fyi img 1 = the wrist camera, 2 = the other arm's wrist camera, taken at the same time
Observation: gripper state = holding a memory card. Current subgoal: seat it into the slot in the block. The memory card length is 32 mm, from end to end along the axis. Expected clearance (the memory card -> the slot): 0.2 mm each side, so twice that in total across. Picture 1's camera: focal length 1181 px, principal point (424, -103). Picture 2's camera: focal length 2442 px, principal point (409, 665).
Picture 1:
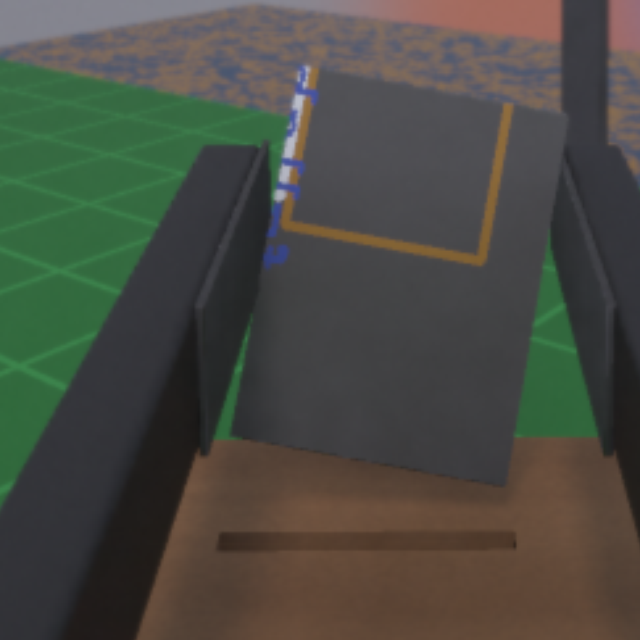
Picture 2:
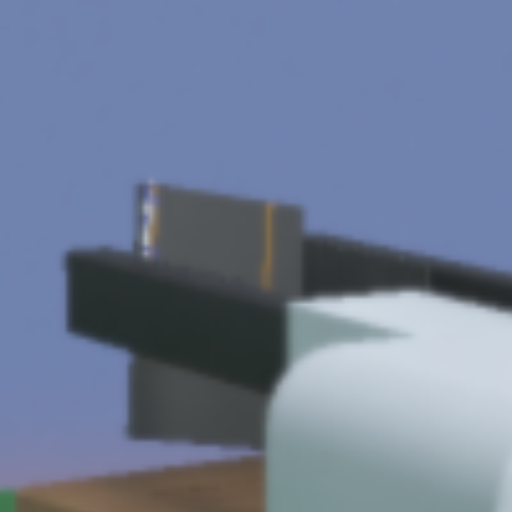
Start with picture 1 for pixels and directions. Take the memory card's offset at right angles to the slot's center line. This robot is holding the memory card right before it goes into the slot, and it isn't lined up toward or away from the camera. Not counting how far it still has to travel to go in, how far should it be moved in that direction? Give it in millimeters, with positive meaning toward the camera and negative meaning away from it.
+5 mm

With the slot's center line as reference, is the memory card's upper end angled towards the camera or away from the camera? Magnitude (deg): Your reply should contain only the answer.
8° away

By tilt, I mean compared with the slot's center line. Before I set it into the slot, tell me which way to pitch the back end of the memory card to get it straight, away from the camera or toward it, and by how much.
Toward the camera by 8°

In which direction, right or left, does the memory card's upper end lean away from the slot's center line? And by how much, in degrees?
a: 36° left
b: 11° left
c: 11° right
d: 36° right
c

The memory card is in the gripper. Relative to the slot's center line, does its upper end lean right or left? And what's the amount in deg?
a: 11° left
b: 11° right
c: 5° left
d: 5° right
b
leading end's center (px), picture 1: (367, 458)
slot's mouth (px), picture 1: (366, 540)
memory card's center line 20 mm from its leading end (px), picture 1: (409, 225)
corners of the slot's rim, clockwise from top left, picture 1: (219, 532), (514, 530), (516, 549), (214, 551)
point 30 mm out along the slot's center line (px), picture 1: (365, 182)
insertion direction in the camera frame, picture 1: [0.00, 1.00, 0.06]
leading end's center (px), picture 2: (211, 445)
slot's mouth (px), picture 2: (234, 483)
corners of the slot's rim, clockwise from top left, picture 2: (146, 493), (308, 470), (319, 473), (156, 496)
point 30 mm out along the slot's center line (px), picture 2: (226, 245)
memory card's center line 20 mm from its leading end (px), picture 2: (218, 289)
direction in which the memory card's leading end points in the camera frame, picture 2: [-0.05, 1.00, 0.03]
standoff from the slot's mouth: 0.4 cm
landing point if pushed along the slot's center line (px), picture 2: (213, 478)
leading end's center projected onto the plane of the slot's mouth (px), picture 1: (367, 505)
